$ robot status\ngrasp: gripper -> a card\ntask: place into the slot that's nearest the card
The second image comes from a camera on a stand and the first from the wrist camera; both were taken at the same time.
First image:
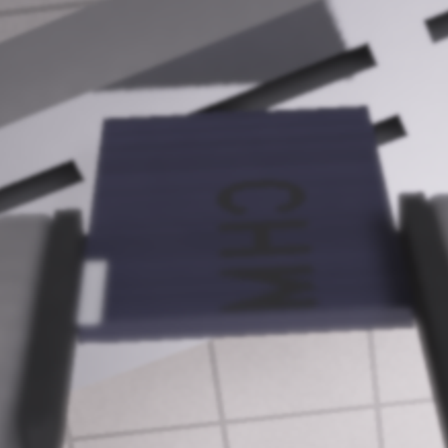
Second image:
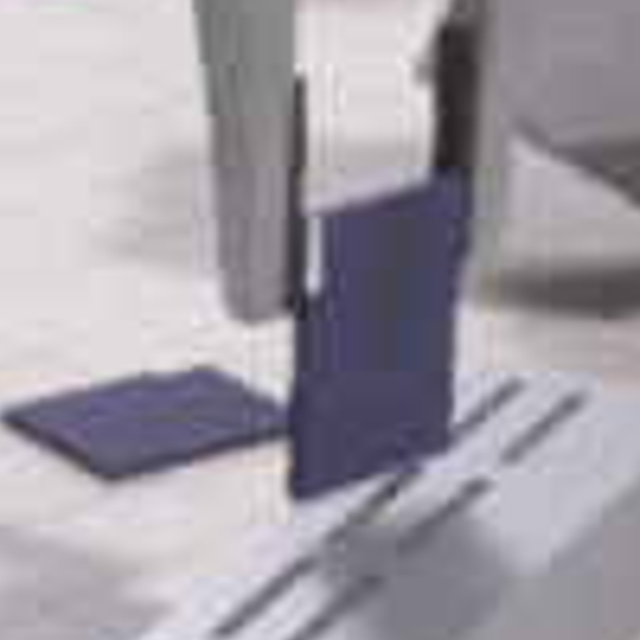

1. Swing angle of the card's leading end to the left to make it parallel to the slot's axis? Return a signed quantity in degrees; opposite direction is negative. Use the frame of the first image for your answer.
0
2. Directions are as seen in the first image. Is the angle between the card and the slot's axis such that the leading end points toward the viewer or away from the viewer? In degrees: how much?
0°
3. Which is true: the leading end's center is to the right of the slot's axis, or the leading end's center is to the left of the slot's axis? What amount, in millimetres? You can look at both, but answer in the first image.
1.4 mm left
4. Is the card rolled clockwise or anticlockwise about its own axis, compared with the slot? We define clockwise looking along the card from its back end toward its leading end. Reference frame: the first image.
clockwise
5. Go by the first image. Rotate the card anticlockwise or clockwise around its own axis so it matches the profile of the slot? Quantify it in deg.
21° anticlockwise
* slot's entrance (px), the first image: [250, 102]
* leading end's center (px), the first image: [236, 120]
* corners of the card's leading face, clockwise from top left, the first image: [103, 116], [368, 103], [368, 124], [104, 137]
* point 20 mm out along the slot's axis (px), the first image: [257, 212]
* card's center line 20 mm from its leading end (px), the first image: [241, 236]
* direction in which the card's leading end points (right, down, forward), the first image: [-0.02, -0.42, 0.91]
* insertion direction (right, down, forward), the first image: [-0.02, -0.42, 0.91]
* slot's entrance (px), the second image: [376, 503]
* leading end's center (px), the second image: [369, 477]
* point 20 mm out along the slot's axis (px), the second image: [384, 331]
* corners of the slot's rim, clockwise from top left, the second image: [319, 539], [408, 463], [430, 468], [342, 543]
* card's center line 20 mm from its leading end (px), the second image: [377, 303]
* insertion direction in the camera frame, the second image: [-0.04, 0.84, 0.54]
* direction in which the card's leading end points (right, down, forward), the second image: [-0.04, 0.84, 0.54]
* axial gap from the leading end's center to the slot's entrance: 3.5 mm
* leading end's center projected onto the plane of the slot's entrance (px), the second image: [367, 506]
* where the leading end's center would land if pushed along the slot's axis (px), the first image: [235, 103]
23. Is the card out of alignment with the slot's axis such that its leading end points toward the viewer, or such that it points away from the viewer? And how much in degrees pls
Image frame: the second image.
0°
